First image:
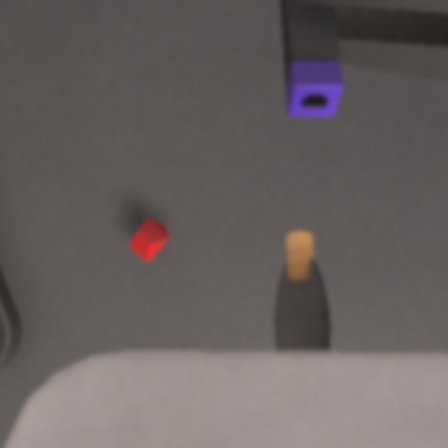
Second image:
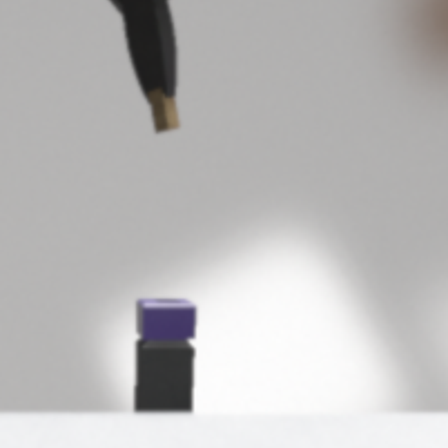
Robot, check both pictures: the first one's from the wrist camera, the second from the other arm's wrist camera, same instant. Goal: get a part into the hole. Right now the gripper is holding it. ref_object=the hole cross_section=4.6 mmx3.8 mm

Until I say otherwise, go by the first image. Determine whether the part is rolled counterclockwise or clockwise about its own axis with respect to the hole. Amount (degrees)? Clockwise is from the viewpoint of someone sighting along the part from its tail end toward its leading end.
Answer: 31° counterclockwise
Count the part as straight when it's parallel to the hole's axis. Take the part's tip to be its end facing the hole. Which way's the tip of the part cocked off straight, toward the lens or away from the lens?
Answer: Toward
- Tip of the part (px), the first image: x=299, y=235
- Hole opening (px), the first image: x=314, y=102
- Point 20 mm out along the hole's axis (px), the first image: x=322, y=200
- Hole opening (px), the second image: x=165, y=301
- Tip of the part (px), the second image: x=167, y=130
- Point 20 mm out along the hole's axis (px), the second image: x=169, y=172
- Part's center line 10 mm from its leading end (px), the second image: x=155, y=65
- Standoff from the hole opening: 26.7 mm
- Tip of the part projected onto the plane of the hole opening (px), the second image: x=162, y=298
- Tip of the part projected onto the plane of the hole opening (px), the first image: x=290, y=101
